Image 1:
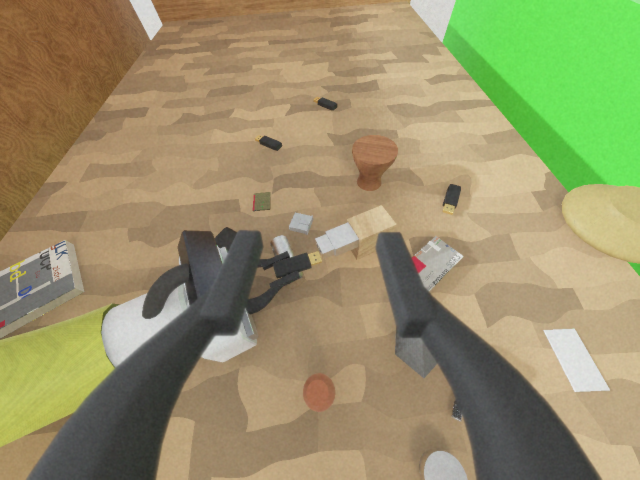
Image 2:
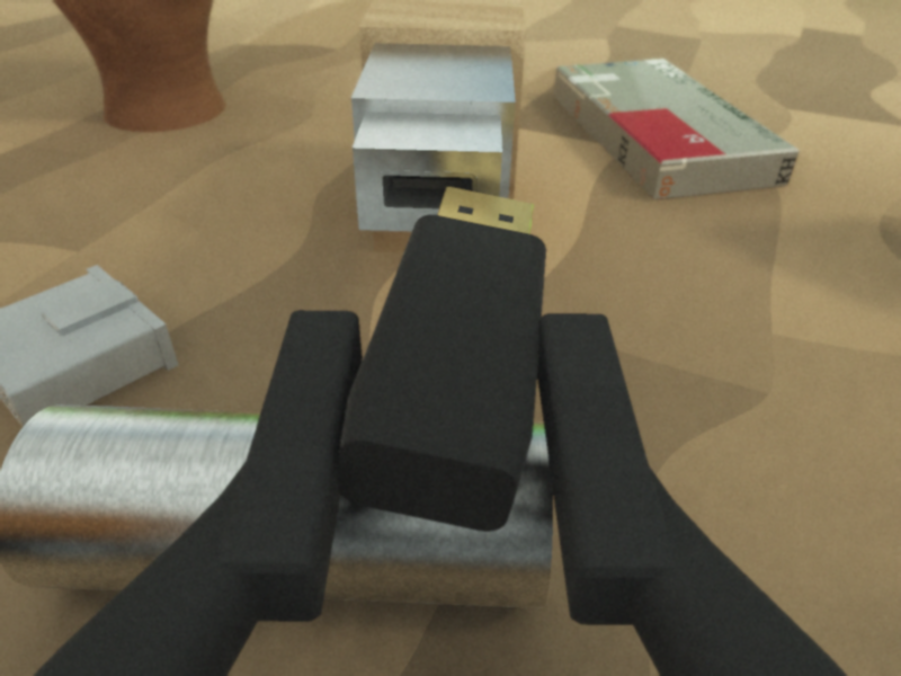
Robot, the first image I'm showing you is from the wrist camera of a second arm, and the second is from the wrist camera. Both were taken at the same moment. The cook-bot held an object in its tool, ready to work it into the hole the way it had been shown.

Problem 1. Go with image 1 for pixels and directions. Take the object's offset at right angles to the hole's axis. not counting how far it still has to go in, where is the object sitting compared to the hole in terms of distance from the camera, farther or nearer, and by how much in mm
nearer, 2.9 mm
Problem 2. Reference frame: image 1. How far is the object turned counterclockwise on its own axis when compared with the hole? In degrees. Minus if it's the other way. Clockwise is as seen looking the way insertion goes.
-8
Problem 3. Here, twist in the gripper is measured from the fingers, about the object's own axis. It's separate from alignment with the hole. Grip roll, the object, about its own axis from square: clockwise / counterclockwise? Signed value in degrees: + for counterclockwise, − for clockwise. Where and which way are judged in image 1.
-8
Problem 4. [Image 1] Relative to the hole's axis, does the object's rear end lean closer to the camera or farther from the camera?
farther
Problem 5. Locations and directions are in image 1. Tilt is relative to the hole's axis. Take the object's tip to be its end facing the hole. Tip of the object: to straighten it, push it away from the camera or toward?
Away
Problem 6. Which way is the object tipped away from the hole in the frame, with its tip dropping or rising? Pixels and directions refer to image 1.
dropping
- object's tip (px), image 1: (320, 256)
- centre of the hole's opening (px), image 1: (319, 249)
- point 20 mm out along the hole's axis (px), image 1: (301, 256)
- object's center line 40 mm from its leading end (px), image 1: (283, 268)
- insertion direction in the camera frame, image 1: [0.91, -0.38, 0.18]
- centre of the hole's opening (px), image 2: (427, 192)
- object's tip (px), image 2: (487, 209)
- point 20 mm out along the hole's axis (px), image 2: (416, 271)
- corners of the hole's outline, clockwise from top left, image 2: (382, 174), (472, 177), (471, 209), (383, 207)
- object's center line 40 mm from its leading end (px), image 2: (441, 412)
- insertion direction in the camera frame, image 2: [0.04, -0.62, 0.78]
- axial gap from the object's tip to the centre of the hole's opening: 2.4 mm
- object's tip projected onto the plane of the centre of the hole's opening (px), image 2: (487, 200)
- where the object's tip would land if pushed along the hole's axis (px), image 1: (322, 255)
